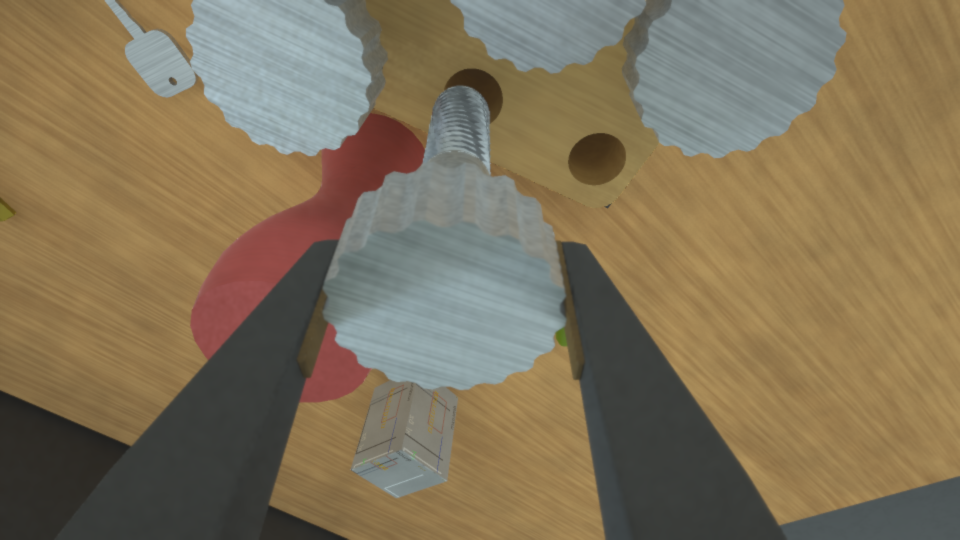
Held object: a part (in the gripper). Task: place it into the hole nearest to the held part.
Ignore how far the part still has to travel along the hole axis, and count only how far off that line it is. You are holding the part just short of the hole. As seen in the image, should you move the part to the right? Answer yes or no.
Yes
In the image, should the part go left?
No
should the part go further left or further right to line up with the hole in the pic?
further right
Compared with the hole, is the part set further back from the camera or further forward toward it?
Further back
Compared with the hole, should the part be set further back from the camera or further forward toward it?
Further forward
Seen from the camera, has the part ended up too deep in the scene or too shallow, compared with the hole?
Too deep
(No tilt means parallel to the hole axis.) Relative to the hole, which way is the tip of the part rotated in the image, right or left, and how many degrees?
Left, 5 degrees
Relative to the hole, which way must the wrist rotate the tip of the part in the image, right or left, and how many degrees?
Right, 5 degrees
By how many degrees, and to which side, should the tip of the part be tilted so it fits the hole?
5° to the right
